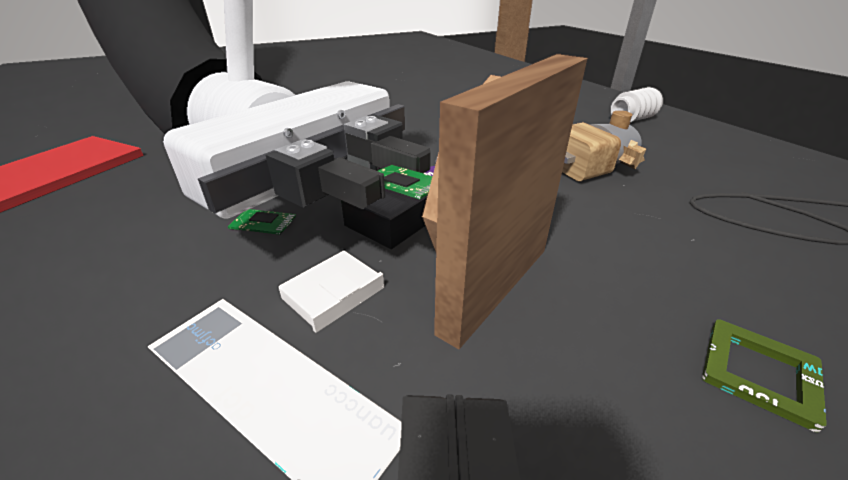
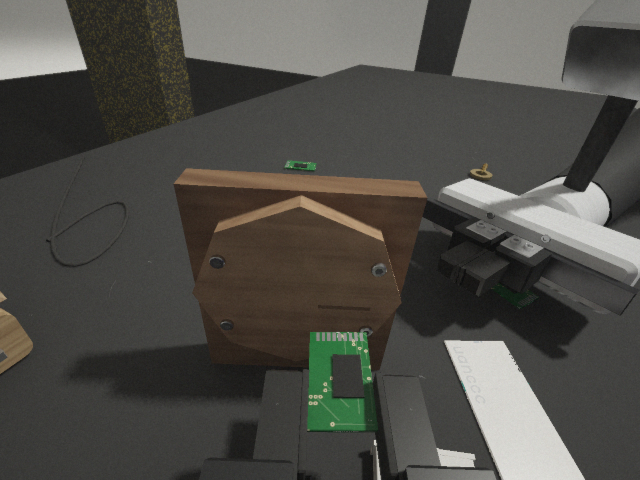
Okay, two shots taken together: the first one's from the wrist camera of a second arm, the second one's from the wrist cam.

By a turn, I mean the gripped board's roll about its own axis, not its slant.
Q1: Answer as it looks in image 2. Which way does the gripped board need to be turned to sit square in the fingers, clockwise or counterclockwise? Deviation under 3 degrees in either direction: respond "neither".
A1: clockwise
